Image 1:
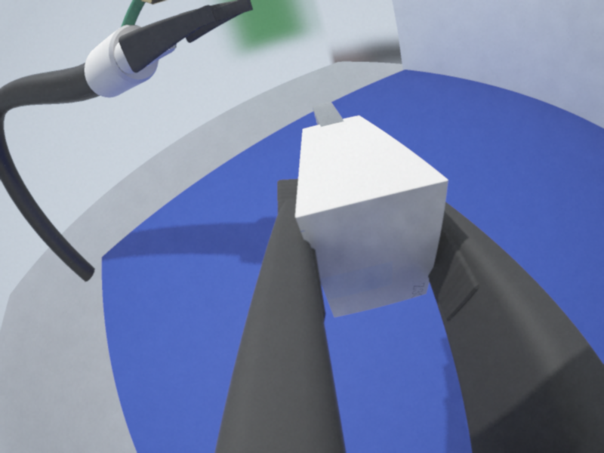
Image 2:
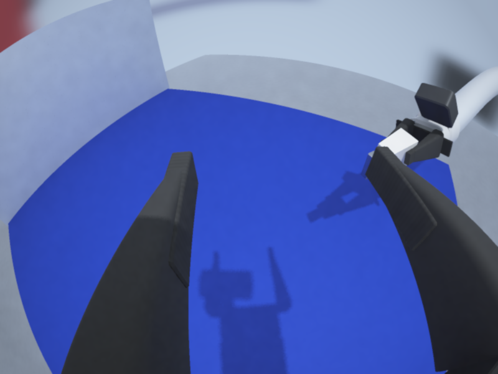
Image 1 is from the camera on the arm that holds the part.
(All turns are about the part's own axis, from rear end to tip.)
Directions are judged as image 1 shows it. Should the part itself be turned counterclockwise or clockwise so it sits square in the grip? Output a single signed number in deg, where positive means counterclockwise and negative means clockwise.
-15
